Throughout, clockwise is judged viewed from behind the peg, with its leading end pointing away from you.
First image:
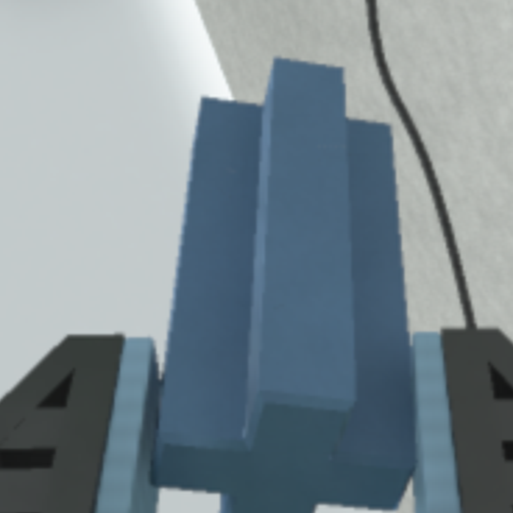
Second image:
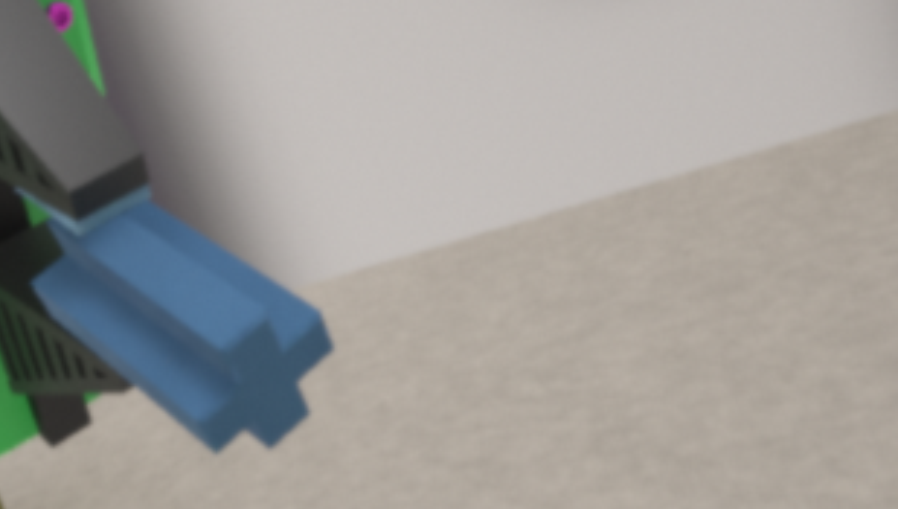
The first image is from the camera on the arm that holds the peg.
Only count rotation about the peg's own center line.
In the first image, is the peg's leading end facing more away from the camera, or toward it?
away

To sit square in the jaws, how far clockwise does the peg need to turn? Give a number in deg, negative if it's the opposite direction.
-13

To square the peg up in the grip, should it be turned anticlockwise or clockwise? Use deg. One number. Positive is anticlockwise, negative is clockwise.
13
